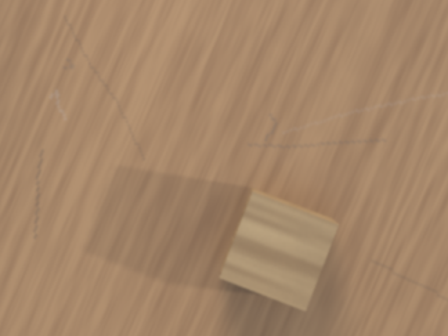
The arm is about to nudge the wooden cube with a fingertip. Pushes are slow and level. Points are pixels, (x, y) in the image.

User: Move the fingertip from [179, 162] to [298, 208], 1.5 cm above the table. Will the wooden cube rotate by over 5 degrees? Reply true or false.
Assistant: true
